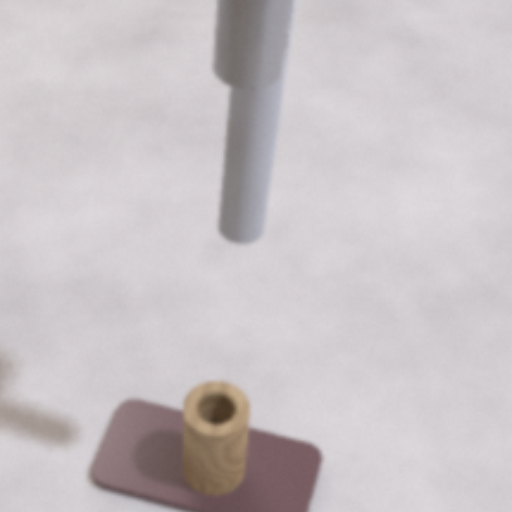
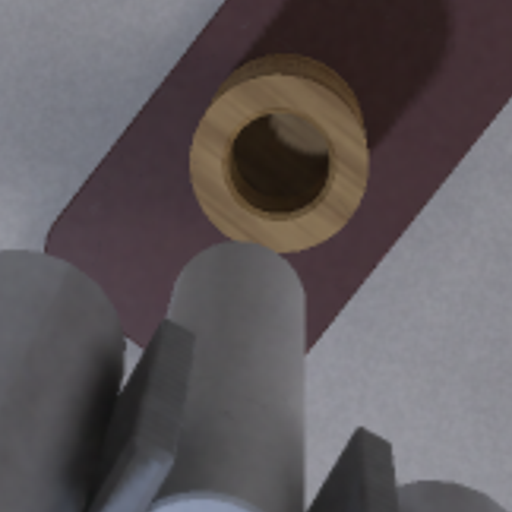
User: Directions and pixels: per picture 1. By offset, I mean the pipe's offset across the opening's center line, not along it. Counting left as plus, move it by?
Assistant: 3.6 mm

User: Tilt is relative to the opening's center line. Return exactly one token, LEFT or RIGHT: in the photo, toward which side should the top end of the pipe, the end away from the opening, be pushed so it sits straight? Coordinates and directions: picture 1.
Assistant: LEFT
